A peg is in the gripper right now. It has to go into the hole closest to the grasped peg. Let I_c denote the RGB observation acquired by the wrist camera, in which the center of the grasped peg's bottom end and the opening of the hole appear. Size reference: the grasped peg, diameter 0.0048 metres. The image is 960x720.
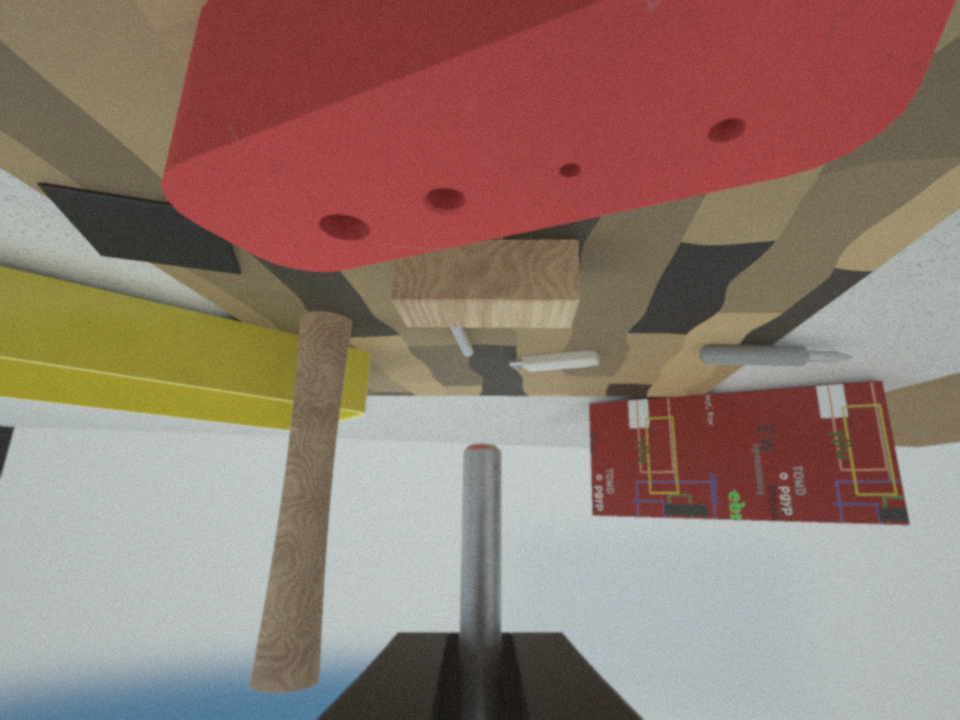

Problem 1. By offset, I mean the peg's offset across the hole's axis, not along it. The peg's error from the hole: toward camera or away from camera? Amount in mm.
Toward camera, 0.7 mm.
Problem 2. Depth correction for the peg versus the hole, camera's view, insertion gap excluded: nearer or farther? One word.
farther
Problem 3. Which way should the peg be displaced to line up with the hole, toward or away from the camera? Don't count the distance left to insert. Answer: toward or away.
away
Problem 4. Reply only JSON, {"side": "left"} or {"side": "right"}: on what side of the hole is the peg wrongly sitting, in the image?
{"side": "right"}
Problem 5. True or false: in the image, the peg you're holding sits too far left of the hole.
False
